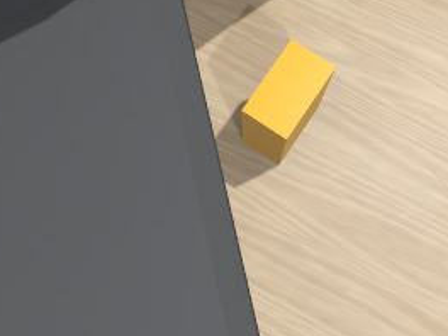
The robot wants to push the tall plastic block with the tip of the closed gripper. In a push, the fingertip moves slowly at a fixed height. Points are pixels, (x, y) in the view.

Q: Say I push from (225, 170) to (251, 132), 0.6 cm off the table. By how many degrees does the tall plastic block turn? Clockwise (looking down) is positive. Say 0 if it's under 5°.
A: 33
